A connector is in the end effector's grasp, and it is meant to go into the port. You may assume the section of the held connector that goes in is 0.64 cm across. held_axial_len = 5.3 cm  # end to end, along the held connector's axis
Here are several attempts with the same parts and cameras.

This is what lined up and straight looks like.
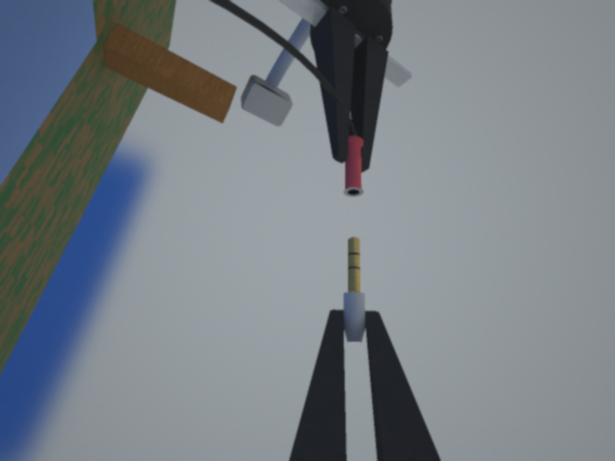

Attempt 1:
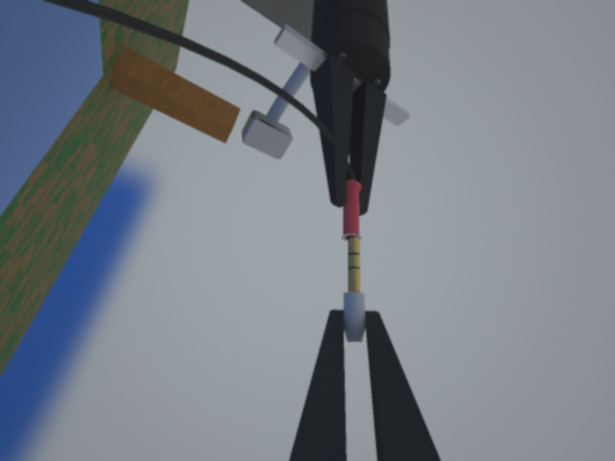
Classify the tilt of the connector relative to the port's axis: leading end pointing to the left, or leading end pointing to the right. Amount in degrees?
0.2 deg left

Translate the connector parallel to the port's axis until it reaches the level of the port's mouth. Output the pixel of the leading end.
(353, 232)

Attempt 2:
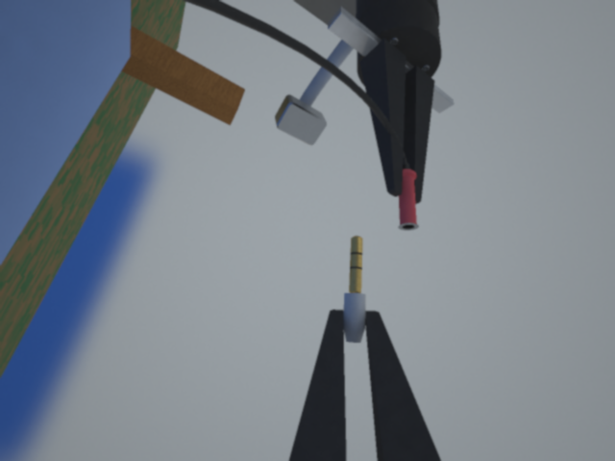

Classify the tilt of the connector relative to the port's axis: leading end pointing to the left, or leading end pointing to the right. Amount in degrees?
1.6 deg right

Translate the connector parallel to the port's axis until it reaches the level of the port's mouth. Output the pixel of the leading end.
(357, 216)

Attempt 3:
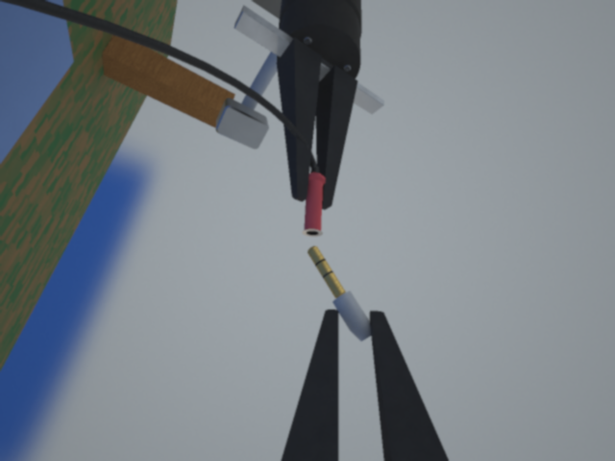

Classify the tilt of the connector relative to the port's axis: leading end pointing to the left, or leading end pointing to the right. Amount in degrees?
32.8 deg left

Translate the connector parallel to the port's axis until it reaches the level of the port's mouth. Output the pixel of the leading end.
(312, 233)

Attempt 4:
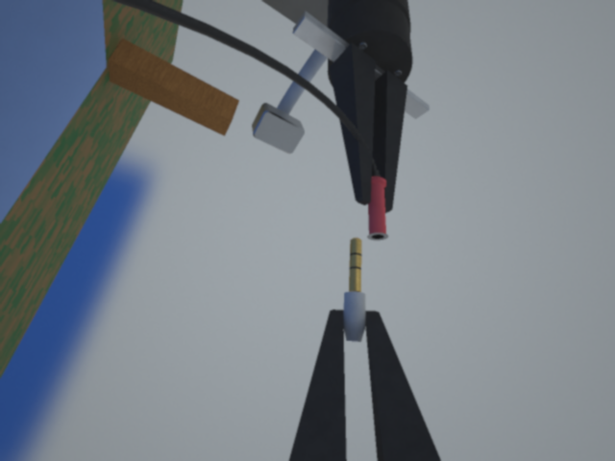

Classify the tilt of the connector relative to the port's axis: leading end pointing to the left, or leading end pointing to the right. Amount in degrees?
1.8 deg right

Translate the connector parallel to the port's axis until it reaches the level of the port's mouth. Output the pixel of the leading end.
(355, 235)

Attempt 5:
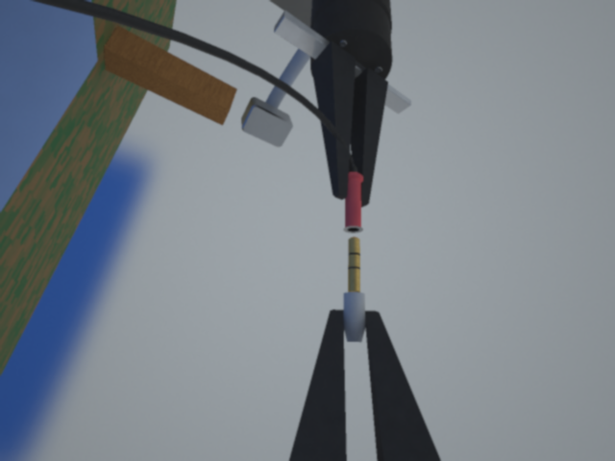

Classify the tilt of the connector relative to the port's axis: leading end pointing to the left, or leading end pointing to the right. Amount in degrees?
0.3 deg right

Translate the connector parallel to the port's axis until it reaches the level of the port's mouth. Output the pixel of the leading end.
(353, 223)

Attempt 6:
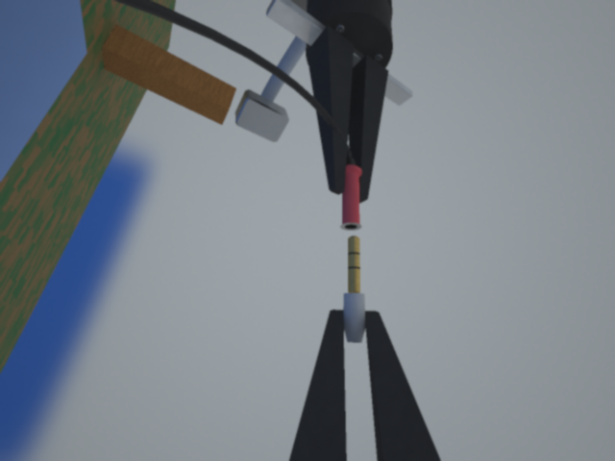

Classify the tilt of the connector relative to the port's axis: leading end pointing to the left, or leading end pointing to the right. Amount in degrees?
0.0 deg

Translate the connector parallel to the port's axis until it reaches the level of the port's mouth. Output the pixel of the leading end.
(353, 227)

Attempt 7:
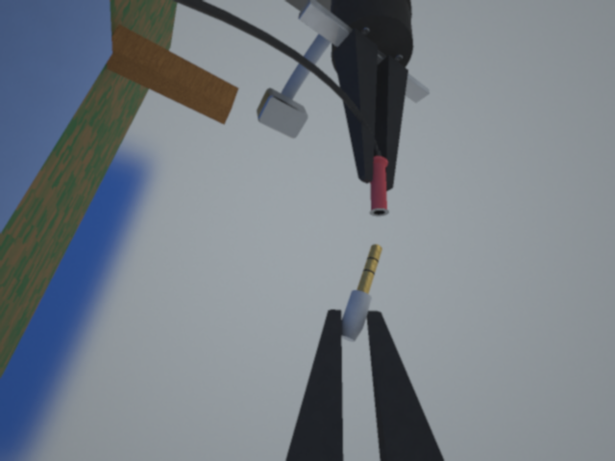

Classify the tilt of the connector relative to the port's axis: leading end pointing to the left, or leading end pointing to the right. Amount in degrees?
16.7 deg right

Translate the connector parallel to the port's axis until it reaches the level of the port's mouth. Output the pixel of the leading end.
(375, 210)
